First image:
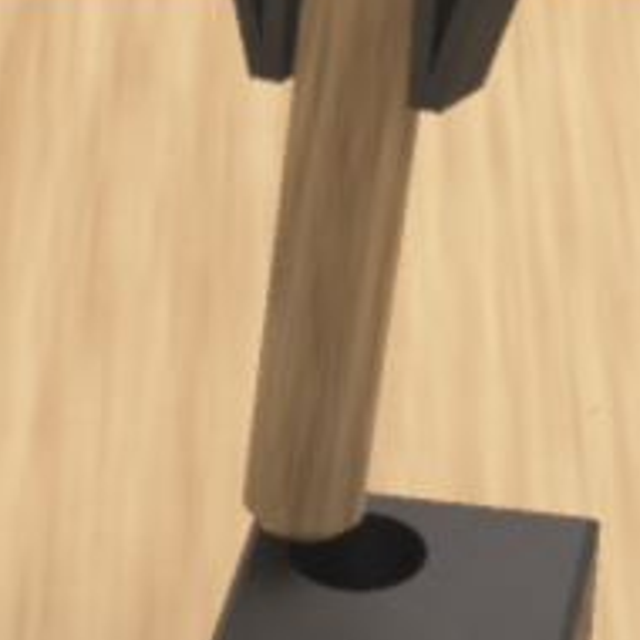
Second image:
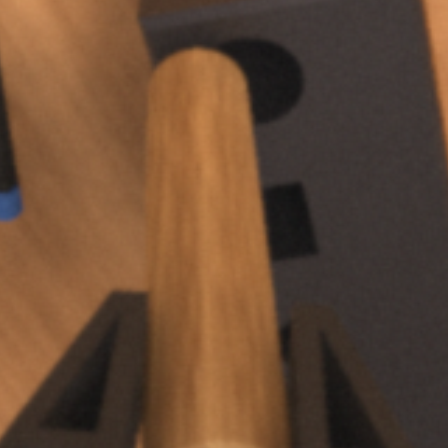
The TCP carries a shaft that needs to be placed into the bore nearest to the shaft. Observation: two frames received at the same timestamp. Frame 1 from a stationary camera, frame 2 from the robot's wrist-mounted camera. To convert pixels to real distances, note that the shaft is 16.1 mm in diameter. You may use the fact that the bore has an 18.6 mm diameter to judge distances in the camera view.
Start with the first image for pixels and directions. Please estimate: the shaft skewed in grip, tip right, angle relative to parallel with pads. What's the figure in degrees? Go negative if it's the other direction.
-5
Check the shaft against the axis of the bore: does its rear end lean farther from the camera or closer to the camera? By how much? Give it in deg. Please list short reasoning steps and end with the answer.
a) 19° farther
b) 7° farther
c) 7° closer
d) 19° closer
If it were straight, the shaft would be seen about 55° from end-on
It's seen about 62° from end-on
Its rear end leans 62 - 55 = 7° farther from the camera, so its tip points closer to the camera
=> b
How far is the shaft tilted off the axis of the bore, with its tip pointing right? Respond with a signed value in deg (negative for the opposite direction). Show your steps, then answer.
Tip at [300, 517]
50 mm back along its center line: [347, 165]
If it were straight, that would be at [306, 182]
The difference has a component of 40.4 px right
At about 8.07 px/mm, that's 40.4 / 8.07 = 5.0 mm
Its rear end leans asin(5.0 / 50) = 6° that way, so its tip points left
=> -6
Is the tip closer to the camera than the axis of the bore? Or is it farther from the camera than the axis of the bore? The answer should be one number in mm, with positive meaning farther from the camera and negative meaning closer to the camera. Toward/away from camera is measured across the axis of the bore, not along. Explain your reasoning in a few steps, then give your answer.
The first image: tip at [300, 517], bore at [357, 551]
The second image: tip at [197, 86], bore at [249, 82]
Let g be the gap along the axis, d the offset away from the first image's camera, and s the offset to the right in the first image
s ≈ -7.6 mm
In the first image it looks 4.2 mm out along the axis: 0.82 g + 0.58 d + 0.01 s = 4.2
In the second image it looks 0.5 mm out along the axis: 0.62 g - 0.74 d - 0.28 s = 0.5
Solving: g = 2.3 mm, d = 4.1 mm
=> 4.1
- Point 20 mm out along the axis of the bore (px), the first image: [361, 423]
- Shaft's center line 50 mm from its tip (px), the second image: [207, 287]
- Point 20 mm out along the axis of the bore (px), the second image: [250, 164]
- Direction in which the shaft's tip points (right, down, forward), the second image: [-0.03, -0.40, 0.92]
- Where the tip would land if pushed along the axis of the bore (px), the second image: [197, 77]
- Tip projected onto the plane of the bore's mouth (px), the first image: [300, 532]
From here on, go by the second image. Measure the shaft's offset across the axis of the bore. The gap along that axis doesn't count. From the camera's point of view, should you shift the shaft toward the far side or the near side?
The far side
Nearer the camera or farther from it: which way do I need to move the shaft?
Farther from it.
